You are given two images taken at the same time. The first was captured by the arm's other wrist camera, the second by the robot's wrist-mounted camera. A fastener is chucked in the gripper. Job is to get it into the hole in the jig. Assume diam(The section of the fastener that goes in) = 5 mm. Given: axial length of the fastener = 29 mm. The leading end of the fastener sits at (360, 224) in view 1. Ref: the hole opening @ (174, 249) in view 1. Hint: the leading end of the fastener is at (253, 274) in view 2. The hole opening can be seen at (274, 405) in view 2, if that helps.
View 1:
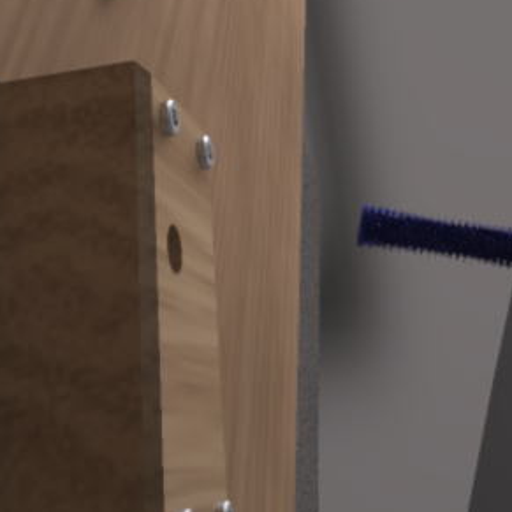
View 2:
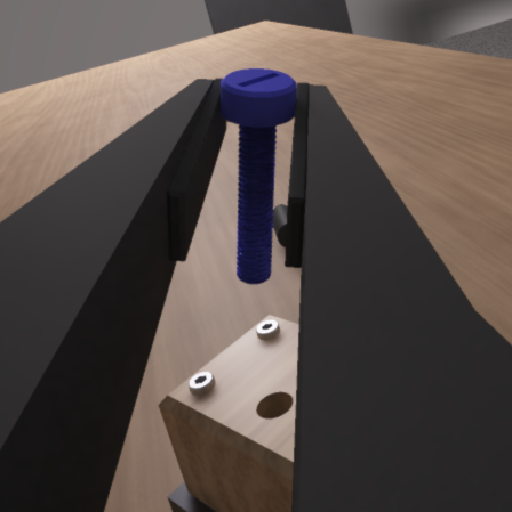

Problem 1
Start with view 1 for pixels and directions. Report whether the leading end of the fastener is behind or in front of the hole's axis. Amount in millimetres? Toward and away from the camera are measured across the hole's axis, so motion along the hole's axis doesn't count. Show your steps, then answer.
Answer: View 1: leading end at (360, 224), hole at (174, 249)
View 2: leading end at (253, 274), hole at (274, 405)
Let g be the gap along the axis, d the offset away from view 1's camera, and s the offset downward in view 1
s ≈ 1.0 mm
In view 1 it looks 20.1 mm out along the axis: 0.96 g + 0.27 d = 20.1
In view 2 it looks 2.4 mm across the axis (right is positive): 0.69 d + 0.72 s = 2.4
Solving: g = 20.3 mm, d = 2.4 mm
Final answer: Behind, 2.4 mm
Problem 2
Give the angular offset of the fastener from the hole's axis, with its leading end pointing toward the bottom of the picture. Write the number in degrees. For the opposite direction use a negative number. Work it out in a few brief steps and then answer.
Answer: Leading end at (360, 224)
10 mm back along its center line: (447, 238)
If it were straight, that would be at (447, 208)
The difference has a component of 28.9 px toward the bottom of the picture
At about 8.96 px/mm, that's 28.9 / 8.96 = 3.2 mm
Its tail end leans asin(3.2 / 10) = 19° that way, so its leading end points toward the top of the picture
Final answer: -19
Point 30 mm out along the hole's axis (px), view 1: (443, 200)
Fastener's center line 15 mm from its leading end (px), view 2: (256, 181)
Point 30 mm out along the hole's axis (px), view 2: (219, 219)
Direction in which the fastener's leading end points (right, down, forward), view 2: [-0.05, 0.93, 0.37]
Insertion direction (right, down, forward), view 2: [0.24, 0.95, 0.22]
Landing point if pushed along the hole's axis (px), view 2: (288, 395)
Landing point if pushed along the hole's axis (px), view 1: (181, 258)
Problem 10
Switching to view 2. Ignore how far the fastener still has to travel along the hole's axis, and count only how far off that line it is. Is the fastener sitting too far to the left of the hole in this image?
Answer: No
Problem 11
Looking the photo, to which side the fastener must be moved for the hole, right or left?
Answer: Left
